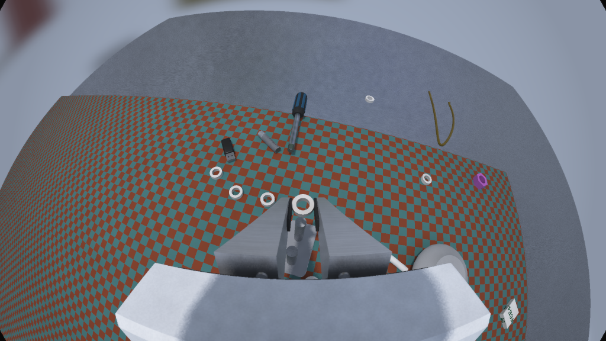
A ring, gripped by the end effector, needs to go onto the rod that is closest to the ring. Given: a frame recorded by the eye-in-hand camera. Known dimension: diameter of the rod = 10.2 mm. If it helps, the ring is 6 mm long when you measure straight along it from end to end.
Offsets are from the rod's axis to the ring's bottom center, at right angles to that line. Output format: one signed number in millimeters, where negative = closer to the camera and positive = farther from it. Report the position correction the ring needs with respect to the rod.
-3
